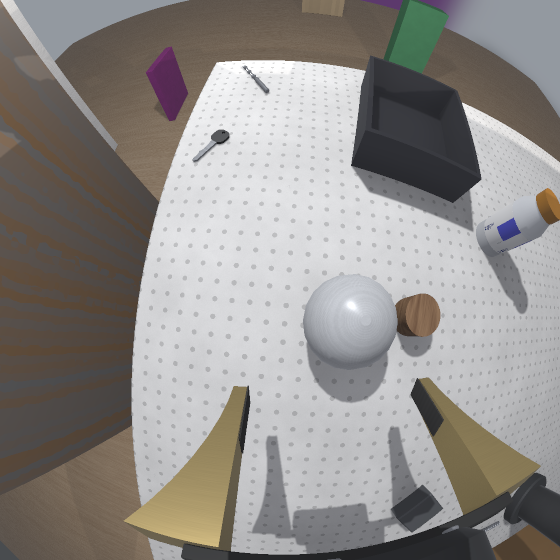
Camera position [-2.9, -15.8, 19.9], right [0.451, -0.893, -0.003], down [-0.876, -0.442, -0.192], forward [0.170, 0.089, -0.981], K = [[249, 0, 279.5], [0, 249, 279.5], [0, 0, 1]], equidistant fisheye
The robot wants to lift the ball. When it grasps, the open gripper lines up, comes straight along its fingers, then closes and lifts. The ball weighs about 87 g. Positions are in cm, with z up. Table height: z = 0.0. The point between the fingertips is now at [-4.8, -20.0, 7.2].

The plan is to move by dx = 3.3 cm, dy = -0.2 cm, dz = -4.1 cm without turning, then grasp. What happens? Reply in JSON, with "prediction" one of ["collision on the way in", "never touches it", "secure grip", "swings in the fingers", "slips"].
{"prediction": "secure grip"}
